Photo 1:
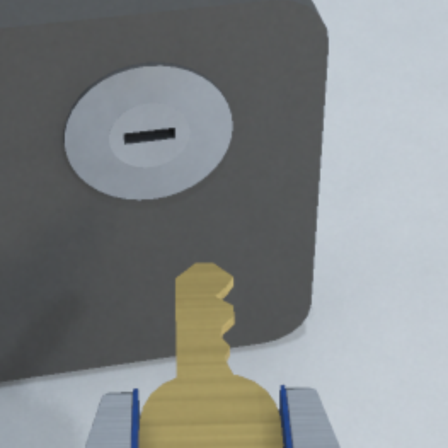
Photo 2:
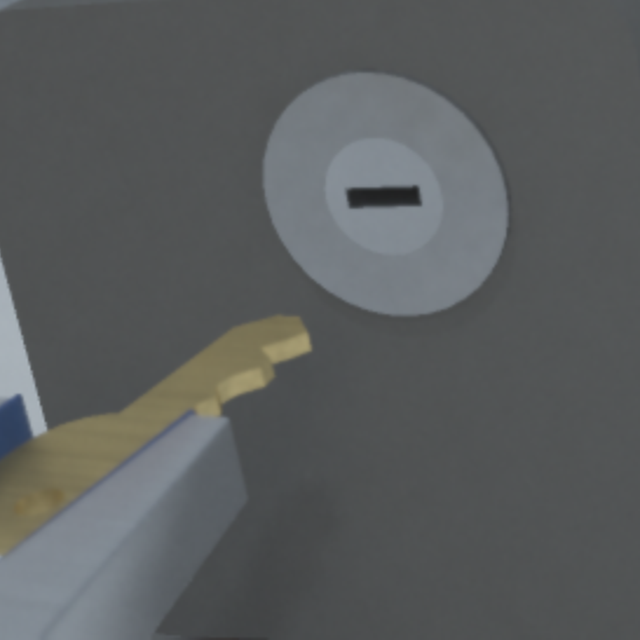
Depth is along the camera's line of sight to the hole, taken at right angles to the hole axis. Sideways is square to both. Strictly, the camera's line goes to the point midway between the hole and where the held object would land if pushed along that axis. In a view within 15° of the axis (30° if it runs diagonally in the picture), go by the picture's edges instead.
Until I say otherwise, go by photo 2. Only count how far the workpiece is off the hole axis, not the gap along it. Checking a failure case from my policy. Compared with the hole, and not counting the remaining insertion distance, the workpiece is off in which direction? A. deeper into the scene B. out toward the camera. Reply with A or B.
B
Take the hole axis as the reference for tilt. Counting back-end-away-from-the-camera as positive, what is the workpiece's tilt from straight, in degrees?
7 degrees
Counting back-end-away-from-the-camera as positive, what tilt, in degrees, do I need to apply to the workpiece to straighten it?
-7 degrees
